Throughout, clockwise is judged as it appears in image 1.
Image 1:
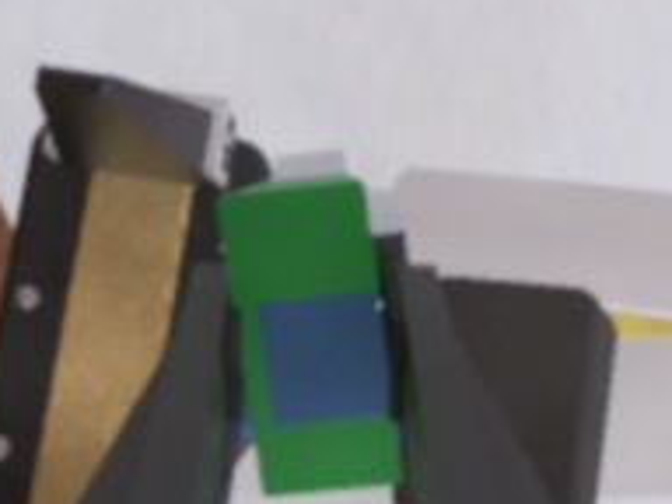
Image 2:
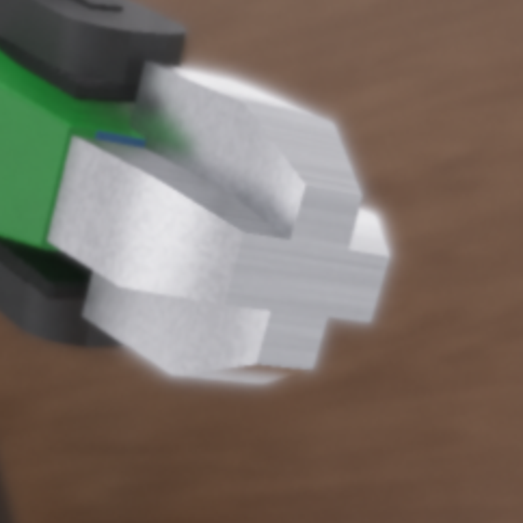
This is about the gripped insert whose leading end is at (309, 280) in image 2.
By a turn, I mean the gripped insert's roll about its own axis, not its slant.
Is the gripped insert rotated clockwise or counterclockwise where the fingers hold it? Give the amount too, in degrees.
7.4° counterclockwise
